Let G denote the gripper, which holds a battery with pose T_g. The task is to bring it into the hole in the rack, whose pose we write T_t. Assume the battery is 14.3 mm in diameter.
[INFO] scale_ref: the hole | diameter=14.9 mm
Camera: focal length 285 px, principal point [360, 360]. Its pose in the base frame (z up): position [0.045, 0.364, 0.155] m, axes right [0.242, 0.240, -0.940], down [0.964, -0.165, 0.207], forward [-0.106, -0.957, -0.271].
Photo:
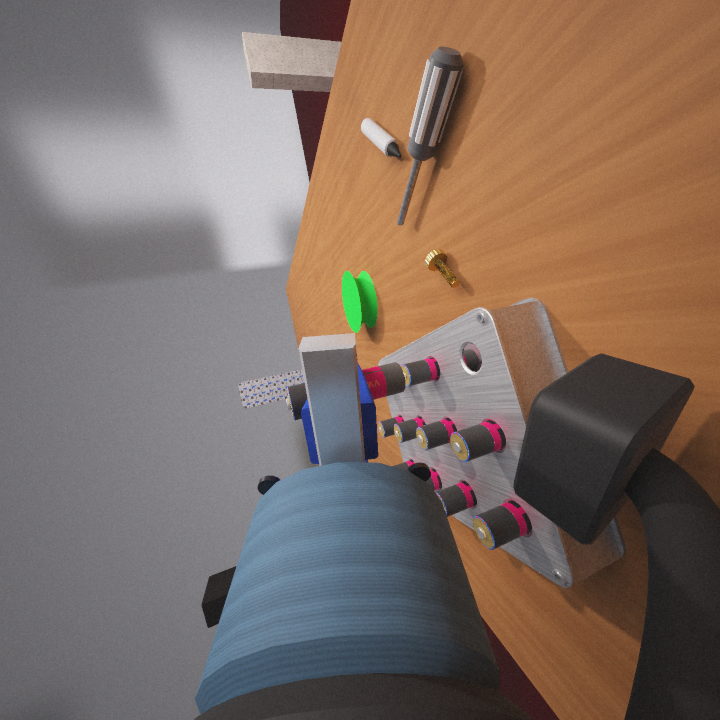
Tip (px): [398, 377]
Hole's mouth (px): [470, 358]
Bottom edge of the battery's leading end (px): [402, 392]
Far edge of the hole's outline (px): [461, 360]
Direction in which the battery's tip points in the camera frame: [0.94, -0.21, 0.27]
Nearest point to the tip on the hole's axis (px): [396, 376]
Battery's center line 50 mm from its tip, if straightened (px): [290, 403]
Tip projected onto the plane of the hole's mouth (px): [473, 358]

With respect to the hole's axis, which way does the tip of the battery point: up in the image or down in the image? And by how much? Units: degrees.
0.0°

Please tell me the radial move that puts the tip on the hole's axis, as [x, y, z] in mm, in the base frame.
[-0.6, -2.1, 0.0]

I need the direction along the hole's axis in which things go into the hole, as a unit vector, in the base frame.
[0.00, 0.00, -1.00]

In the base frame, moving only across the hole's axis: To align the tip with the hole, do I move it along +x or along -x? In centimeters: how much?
-x, 0.06 cm
